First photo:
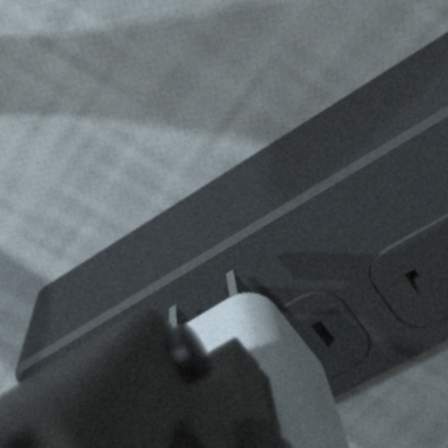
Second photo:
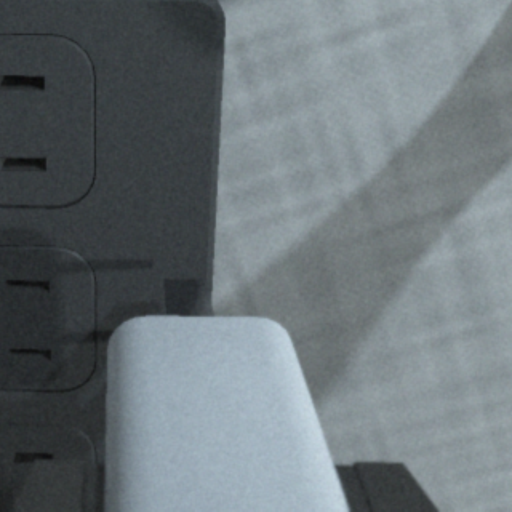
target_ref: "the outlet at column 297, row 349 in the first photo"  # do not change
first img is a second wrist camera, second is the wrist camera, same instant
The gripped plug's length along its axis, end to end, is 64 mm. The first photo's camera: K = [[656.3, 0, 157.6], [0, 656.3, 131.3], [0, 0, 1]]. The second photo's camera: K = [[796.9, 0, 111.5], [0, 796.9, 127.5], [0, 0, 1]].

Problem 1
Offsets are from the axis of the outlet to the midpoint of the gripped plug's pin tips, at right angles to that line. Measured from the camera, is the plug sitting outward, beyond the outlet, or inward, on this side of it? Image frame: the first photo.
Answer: Inward
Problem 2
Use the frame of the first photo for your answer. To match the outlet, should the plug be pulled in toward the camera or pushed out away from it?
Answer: Pushed out
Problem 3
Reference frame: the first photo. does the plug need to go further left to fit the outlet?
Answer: no
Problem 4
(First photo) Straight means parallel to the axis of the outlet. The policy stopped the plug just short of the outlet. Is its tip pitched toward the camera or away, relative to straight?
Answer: Its tip is pitched away from the camera.
